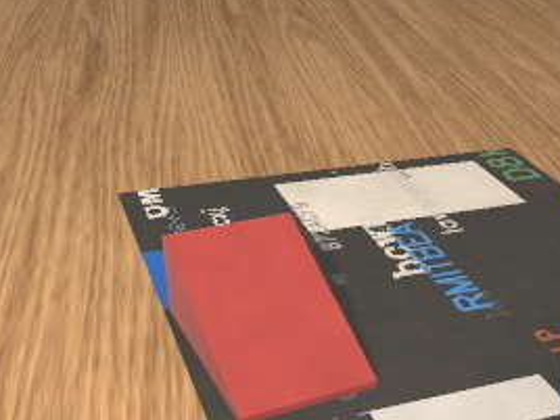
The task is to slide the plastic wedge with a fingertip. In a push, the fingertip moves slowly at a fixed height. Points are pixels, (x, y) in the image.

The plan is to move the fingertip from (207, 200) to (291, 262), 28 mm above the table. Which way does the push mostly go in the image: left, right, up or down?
right

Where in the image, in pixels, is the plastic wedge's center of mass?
(256, 306)

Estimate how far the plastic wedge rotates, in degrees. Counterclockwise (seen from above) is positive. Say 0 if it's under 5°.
-43
